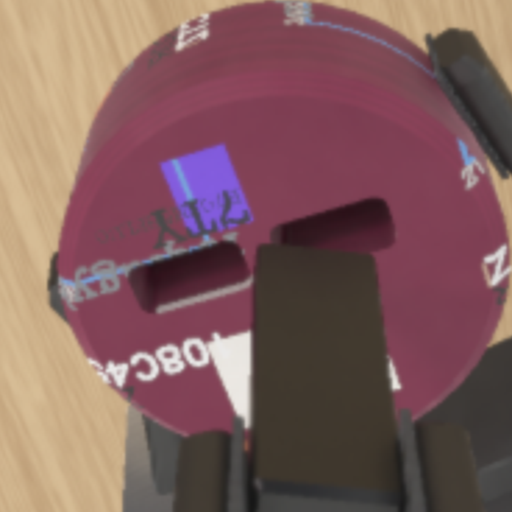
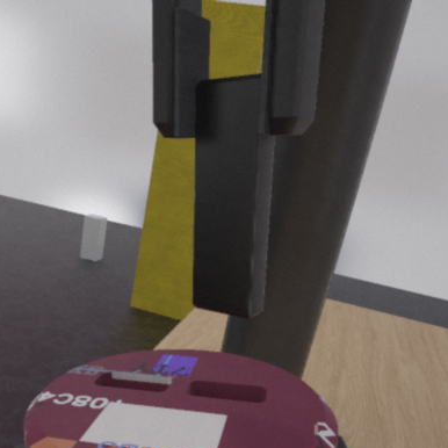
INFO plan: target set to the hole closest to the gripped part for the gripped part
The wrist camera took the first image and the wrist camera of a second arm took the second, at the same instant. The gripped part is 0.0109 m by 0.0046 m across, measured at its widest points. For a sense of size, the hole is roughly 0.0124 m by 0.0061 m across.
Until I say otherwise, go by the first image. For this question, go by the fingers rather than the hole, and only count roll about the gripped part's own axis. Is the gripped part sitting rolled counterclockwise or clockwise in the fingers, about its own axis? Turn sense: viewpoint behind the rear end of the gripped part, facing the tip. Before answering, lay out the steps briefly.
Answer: Across its tip, its midline runs from (261, 261) to (365, 271)
Square in the fingers, that would run from (261, 268) to (365, 263)
So it's rolled about 10° clockwise
Final answer: Clockwise

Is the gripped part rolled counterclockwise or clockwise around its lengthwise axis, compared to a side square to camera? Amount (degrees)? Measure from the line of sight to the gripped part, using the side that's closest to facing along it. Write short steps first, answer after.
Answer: Across its tip, its midline runs from (261, 261) to (365, 271)
Square to the camera, that would run from (261, 268) to (365, 263)
So it's rolled about 10° clockwise
Final answer: 10° clockwise

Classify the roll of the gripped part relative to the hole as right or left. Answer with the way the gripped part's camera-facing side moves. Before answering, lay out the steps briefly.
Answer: Across its tip, its midline runs from (261, 261) to (365, 271)
Matched to the hole, that would run from (264, 280) to (363, 251)
So it's rolled about 25° right
Final answer: Right

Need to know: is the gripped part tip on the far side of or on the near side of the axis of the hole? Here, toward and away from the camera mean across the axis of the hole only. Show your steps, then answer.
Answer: The first image: tip at (313, 266), hole at (333, 236)
The second image: tip at (226, 311), hole at (226, 391)
Let g be the gap along the axis, d the offset away from the first image's camera, and s the offset to the right in the first image
s ≈ -2.1 mm
In the first image it looks 2.6 mm out along the axis: 0.51 g + 0.86 d + 0.01 s = 2.6
In the second image it looks 12.6 mm out along the axis: 0.91 g - 0.39 d - 0.15 s = 12.6
Solving: g = 11.8 mm, d = -4.0 mm
Final answer: Near side
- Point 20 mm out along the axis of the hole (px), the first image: (342, 352)
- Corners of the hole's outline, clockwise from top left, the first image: (265, 228), (384, 193), (401, 244), (284, 277)
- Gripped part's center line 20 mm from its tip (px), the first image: (320, 402)
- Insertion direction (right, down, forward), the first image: [0.04, -0.50, 0.87]
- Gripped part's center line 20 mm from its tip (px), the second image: (232, 177)
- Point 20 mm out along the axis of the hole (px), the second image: (232, 265)
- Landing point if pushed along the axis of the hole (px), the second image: (223, 379)
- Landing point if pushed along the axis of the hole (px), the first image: (310, 203)

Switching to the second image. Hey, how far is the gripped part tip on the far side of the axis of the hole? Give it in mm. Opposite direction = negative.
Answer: 4.4

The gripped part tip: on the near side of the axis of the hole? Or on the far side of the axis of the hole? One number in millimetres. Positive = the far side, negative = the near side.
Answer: 4.4
